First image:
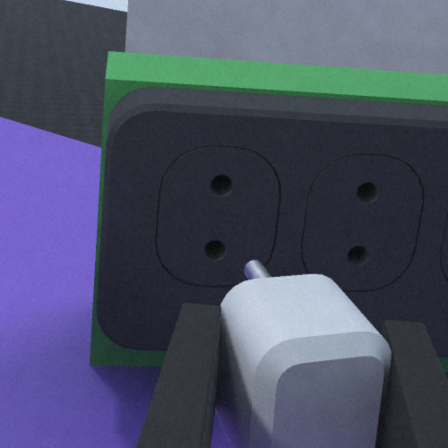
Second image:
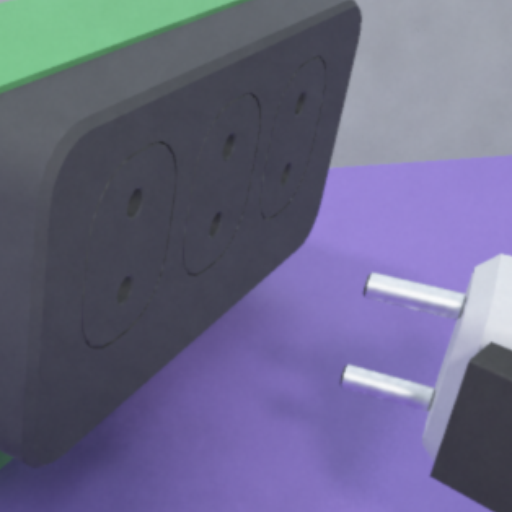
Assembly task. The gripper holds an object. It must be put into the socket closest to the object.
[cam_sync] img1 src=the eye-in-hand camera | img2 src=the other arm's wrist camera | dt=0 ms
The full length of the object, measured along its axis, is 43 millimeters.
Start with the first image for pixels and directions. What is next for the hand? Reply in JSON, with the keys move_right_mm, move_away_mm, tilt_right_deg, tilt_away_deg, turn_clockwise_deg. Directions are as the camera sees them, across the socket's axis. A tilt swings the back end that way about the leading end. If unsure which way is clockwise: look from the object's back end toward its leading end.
{"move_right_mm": -1.5, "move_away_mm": -3.5, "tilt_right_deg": -9, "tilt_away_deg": -3, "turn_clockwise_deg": 2}
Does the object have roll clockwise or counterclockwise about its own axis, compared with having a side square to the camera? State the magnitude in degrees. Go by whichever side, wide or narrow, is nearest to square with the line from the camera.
clockwise, 32 deg
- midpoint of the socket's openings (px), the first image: (218, 218)
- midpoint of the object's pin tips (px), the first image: (250, 307)
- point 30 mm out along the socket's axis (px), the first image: (232, 268)
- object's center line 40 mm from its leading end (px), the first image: (320, 419)
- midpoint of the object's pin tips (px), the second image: (353, 331)
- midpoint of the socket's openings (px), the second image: (130, 248)
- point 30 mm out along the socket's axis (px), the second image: (277, 298)
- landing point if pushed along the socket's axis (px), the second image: (135, 256)
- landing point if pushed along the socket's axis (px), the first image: (226, 228)
